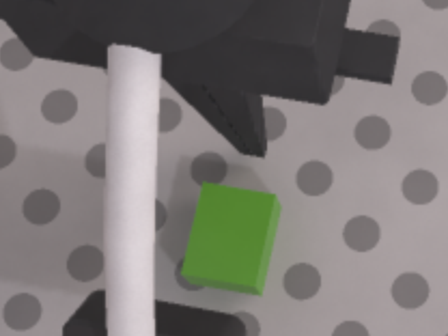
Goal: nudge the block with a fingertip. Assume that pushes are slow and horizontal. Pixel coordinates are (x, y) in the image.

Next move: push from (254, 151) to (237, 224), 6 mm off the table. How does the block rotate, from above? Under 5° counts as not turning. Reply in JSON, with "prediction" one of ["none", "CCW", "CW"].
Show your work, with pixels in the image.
In the image, it goes mostly down.
The center of mass is at (232, 239).
The push's line passes through the center of mass.
Pushing down, through the center of mass, slides it with almost no turn.
Answer: {"prediction": "none"}
